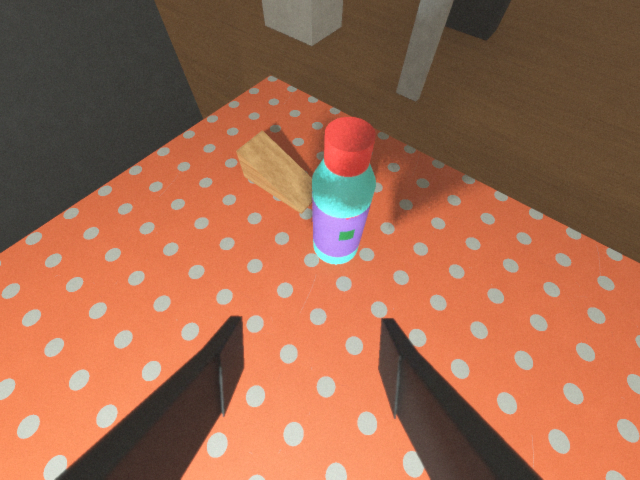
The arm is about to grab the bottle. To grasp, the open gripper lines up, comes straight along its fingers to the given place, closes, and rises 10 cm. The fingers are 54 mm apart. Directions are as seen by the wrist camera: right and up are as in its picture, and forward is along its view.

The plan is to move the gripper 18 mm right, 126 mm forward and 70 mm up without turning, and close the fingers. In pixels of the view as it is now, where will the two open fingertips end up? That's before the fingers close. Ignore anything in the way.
(305, 205) and (368, 206)

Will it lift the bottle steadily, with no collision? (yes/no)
yes
